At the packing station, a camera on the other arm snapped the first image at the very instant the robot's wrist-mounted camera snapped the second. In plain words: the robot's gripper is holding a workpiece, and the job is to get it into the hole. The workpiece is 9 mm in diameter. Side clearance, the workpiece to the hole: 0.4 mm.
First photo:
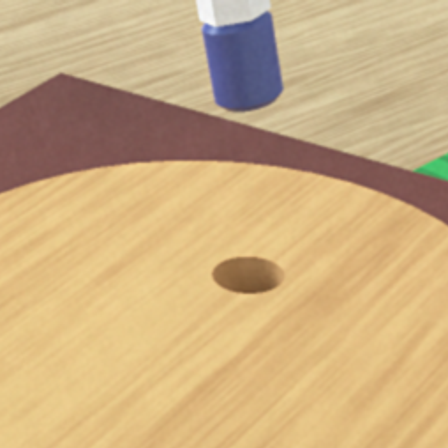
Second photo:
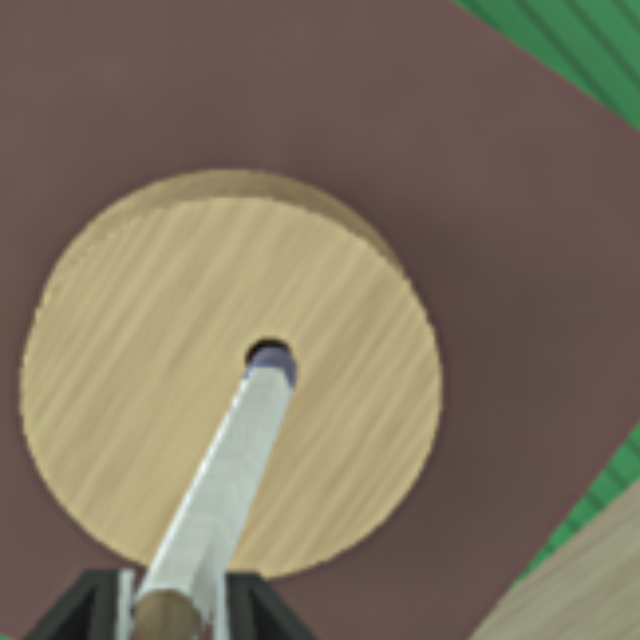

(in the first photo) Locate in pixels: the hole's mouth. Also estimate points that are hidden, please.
(248, 274)

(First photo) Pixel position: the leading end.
(250, 101)

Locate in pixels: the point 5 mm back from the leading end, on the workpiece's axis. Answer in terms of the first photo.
(243, 64)

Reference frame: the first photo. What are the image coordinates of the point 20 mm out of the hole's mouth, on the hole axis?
(253, 136)

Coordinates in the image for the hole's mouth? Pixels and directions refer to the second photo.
(269, 359)

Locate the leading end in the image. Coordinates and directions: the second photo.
(275, 369)

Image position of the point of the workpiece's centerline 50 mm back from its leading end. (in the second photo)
(230, 472)

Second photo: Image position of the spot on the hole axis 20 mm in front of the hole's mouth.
(276, 401)

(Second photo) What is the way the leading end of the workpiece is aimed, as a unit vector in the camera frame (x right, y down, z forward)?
[0.09, -0.21, 0.97]

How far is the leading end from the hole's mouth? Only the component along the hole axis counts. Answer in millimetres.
21.4 mm

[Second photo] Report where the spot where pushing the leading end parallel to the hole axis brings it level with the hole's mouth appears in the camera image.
(267, 327)

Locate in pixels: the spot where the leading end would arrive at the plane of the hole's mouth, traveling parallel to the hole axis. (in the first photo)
(245, 248)

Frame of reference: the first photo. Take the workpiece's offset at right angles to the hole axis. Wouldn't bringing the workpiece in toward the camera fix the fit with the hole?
Yes

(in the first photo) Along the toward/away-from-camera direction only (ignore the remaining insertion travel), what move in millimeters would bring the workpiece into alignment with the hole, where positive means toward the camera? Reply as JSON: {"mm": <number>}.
{"mm": 7.0}

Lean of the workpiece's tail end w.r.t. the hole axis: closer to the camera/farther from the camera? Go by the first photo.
farther

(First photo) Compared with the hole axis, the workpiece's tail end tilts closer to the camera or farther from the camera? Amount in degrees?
farther, 5°

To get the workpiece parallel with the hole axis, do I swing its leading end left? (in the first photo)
yes

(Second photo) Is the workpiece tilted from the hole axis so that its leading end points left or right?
right

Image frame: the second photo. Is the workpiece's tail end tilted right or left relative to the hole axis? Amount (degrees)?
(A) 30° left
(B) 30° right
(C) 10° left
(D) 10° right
C
